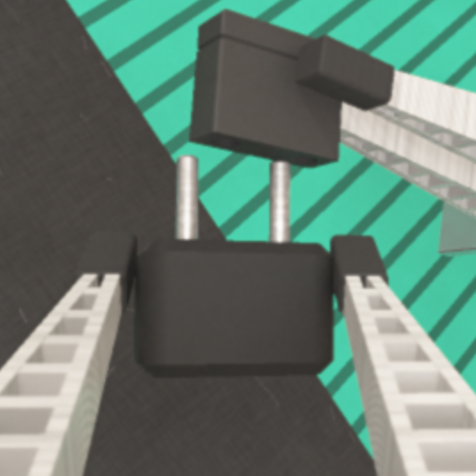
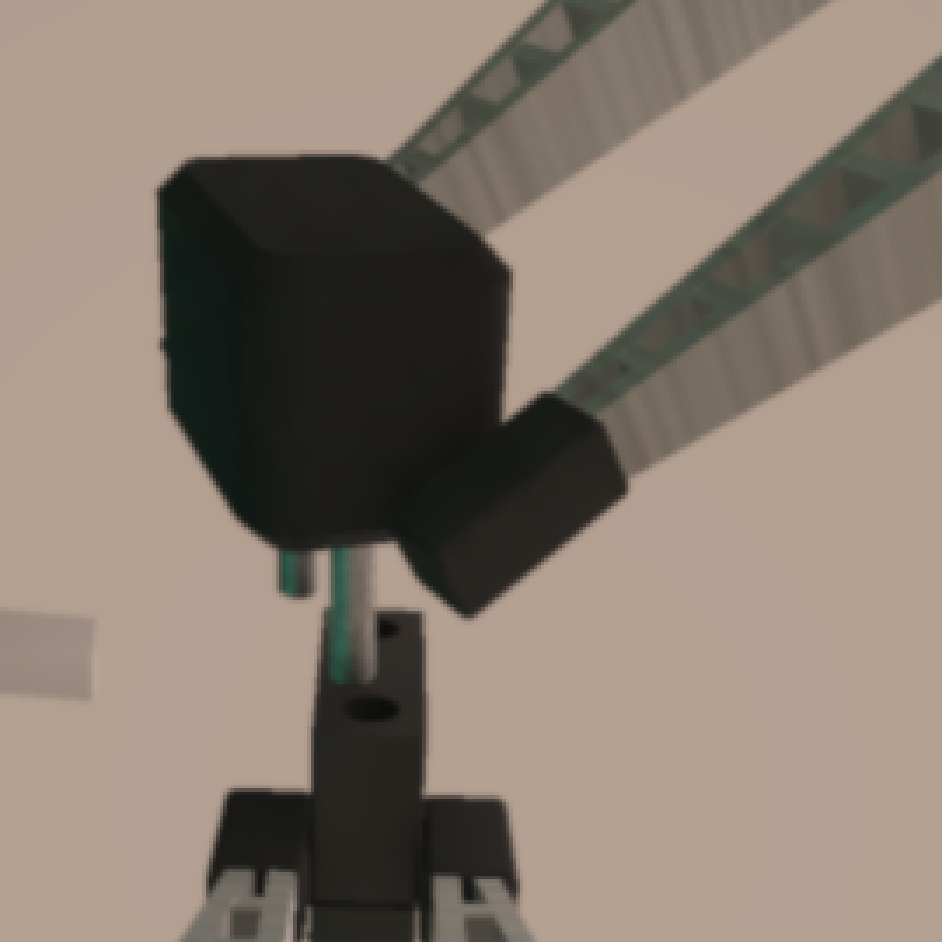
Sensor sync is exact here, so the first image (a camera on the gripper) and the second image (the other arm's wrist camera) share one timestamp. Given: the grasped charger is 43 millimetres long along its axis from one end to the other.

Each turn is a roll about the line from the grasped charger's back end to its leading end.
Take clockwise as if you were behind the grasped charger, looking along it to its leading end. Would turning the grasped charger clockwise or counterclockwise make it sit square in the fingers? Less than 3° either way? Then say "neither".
Counterclockwise

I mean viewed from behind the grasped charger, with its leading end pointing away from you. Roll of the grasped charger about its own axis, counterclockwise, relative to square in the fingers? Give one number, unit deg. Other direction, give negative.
-11
